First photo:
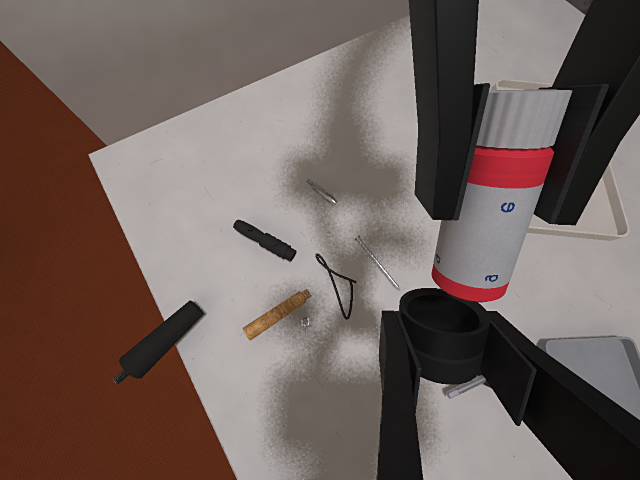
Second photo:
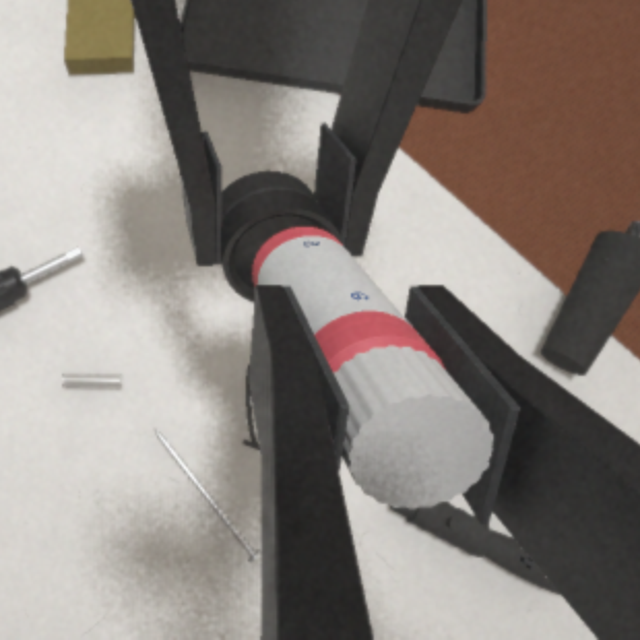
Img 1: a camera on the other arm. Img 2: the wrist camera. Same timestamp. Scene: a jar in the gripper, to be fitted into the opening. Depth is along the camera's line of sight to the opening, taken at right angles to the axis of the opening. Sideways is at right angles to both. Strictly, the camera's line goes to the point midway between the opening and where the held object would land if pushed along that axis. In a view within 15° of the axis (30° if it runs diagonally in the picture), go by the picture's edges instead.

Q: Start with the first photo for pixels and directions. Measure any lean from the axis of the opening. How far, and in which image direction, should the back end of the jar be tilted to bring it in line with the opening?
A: 3° to the left

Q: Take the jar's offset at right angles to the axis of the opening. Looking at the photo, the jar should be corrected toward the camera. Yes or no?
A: No

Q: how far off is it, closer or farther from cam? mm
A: closer, 9.1 mm

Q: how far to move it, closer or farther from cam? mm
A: farther, 9.1 mm

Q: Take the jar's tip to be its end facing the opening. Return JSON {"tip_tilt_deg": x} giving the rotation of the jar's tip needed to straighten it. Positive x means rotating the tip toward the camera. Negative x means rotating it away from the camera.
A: {"tip_tilt_deg": 8}

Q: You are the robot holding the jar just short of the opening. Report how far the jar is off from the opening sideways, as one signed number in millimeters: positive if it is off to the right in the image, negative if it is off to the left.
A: +6.4 mm

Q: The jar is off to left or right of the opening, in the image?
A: Right

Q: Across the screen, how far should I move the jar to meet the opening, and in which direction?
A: 6.4 mm to the left
